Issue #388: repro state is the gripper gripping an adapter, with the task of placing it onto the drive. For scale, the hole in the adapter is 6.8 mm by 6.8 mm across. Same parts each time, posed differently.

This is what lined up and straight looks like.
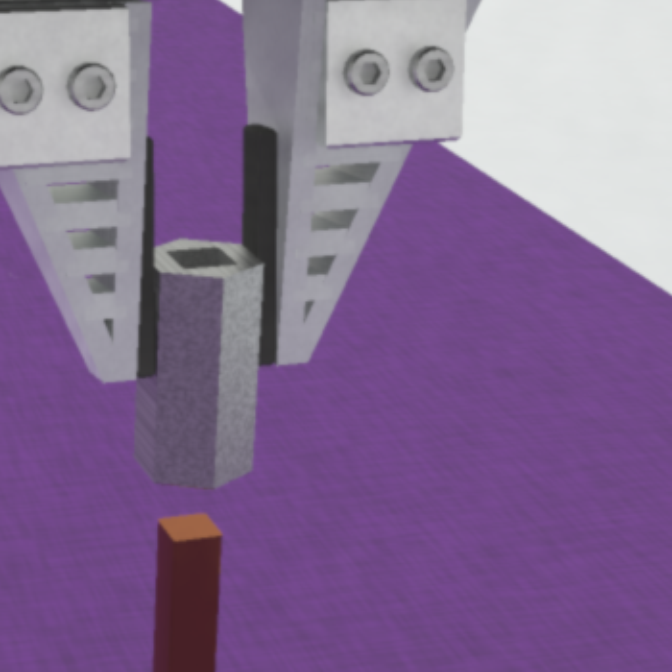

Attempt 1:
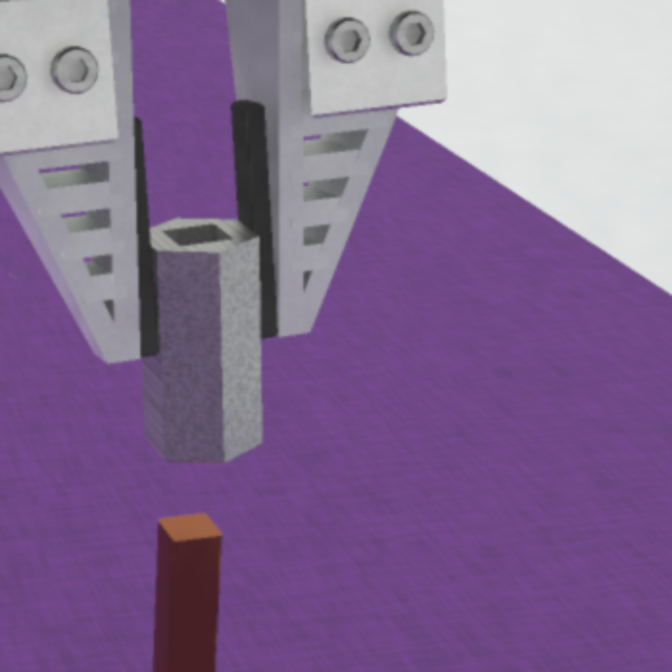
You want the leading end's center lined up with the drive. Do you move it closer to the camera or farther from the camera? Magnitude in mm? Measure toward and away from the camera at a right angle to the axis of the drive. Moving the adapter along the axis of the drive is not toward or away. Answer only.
3.3 mm closer

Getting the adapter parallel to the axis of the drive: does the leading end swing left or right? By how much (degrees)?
4° left

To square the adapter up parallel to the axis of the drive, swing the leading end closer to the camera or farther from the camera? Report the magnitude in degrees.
0°

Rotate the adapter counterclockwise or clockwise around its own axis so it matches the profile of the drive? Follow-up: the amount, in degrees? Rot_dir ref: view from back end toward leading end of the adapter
0°

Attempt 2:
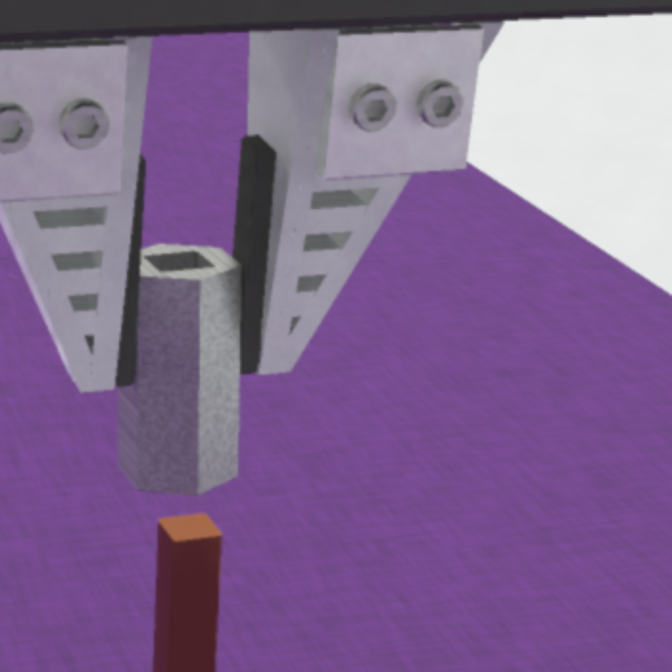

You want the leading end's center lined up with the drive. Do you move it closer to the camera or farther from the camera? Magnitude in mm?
2.4 mm farther

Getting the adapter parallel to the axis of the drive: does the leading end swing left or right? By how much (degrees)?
2° left

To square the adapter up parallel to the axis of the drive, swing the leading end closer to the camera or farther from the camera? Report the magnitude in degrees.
1° farther

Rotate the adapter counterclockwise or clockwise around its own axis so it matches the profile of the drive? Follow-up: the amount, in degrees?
1° counterclockwise

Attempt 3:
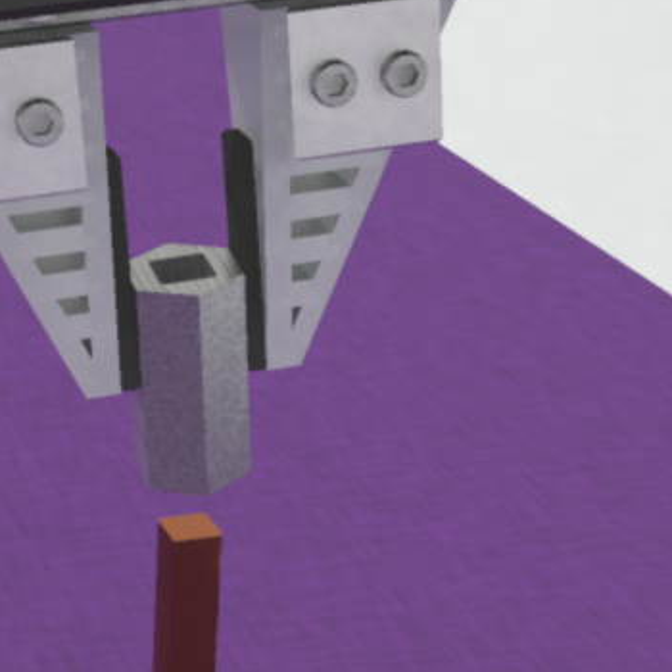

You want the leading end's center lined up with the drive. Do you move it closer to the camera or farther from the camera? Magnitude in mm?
0.0 mm

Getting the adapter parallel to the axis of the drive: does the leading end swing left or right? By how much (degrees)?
5° left

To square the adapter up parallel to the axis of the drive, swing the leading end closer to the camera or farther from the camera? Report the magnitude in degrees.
7° closer

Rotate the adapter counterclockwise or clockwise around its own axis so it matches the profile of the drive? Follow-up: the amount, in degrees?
5° counterclockwise

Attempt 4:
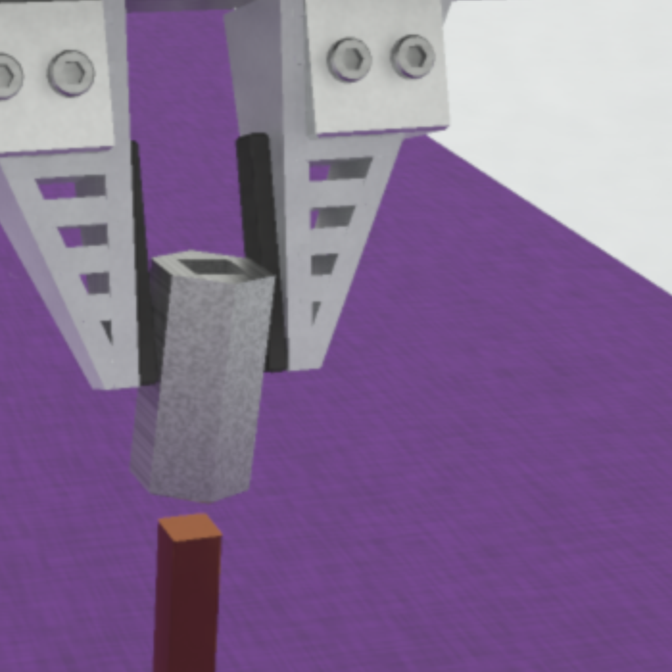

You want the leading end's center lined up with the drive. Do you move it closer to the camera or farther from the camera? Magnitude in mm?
3.9 mm farther

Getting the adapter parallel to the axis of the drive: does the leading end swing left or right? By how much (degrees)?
4° right

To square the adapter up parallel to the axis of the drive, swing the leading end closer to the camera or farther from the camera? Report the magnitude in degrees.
5° farther

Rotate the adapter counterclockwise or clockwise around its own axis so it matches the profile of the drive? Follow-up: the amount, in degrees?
0°

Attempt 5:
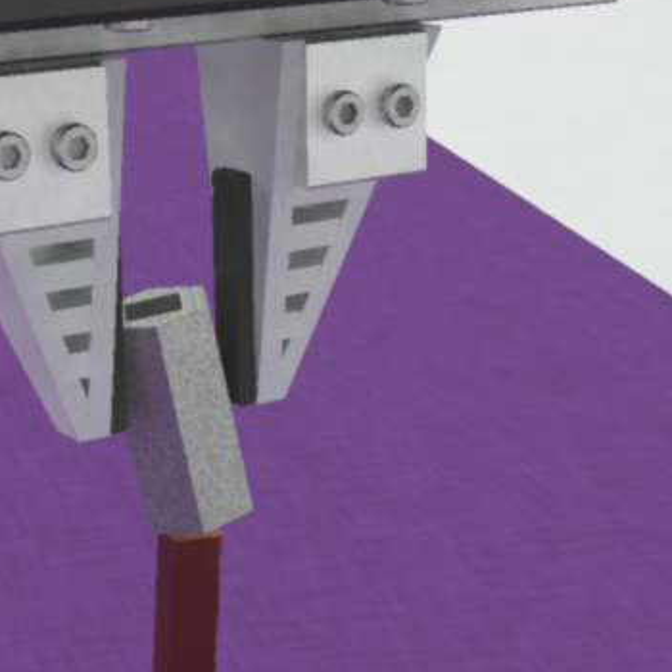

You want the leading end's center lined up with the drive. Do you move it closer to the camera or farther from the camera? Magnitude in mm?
2.3 mm farther

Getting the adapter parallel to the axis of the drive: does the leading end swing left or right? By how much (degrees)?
14° left

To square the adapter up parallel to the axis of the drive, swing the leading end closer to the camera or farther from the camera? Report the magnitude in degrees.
1° farther

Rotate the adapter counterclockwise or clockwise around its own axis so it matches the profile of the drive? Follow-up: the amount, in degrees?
15° counterclockwise

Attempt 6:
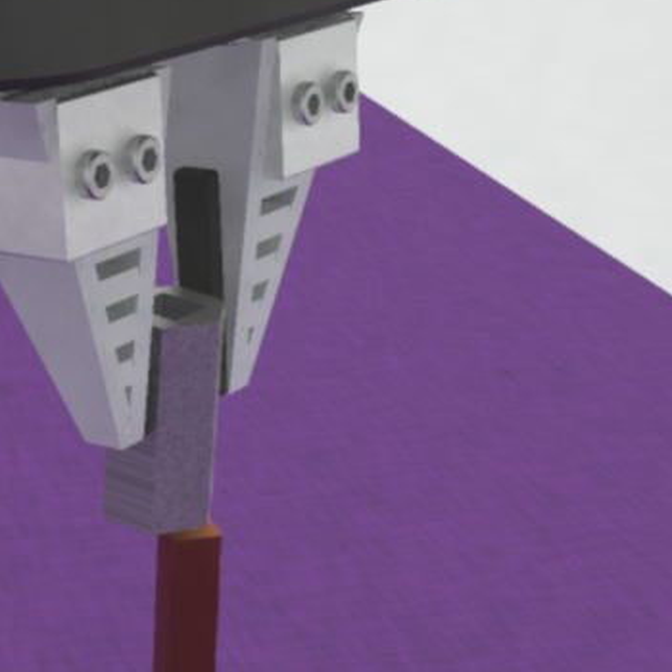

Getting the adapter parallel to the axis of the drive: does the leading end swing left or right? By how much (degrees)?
1° right

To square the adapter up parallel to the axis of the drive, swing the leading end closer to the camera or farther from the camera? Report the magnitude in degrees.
1° closer

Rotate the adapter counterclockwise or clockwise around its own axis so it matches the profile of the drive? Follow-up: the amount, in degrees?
34° clockwise

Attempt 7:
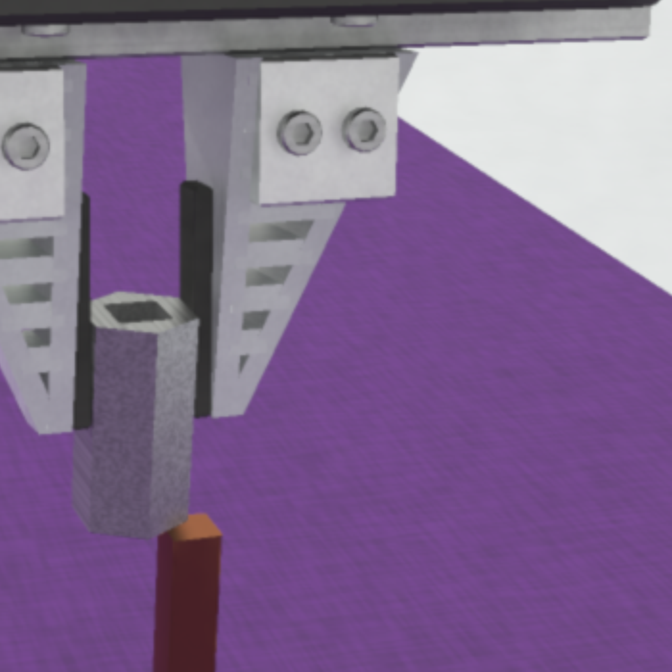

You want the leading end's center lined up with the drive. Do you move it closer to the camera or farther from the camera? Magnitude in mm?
0.6 mm closer

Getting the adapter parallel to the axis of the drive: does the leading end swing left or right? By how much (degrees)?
1° right

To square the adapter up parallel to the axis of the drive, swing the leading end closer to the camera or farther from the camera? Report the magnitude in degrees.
0°

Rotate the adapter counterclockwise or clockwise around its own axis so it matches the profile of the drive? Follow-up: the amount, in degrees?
0°
